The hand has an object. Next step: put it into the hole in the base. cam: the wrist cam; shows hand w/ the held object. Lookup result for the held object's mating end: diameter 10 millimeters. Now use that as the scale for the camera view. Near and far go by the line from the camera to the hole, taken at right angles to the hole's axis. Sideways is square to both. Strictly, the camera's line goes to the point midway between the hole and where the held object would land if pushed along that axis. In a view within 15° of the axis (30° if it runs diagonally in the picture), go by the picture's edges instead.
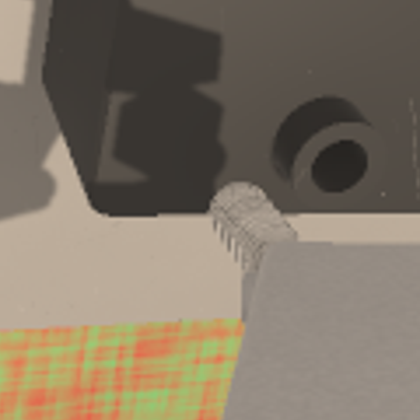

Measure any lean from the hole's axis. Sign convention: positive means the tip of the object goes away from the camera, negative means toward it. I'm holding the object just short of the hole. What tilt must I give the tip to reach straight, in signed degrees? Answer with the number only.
-9.7
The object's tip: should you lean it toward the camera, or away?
toward
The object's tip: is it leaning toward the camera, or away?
away
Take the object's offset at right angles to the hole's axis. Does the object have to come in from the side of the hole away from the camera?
No
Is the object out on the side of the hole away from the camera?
No
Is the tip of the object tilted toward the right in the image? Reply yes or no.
no
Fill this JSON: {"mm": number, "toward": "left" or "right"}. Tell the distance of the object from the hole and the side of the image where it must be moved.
{"mm": 18.5, "toward": "right"}
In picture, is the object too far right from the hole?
No
